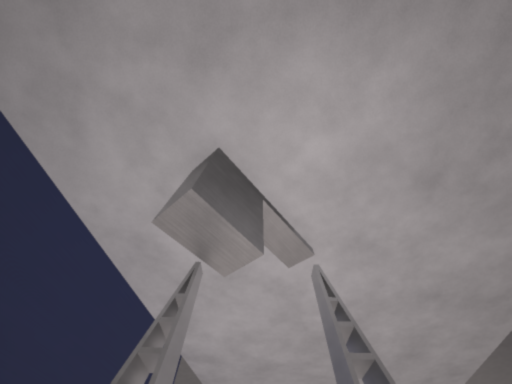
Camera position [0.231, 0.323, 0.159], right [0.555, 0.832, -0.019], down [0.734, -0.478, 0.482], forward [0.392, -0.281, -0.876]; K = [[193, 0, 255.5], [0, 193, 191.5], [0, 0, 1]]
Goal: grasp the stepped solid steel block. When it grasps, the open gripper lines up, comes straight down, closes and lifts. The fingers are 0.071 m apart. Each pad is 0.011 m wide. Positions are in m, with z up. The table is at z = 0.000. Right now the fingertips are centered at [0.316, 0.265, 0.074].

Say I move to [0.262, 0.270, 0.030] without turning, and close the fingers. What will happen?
It slips out as the fingers close.
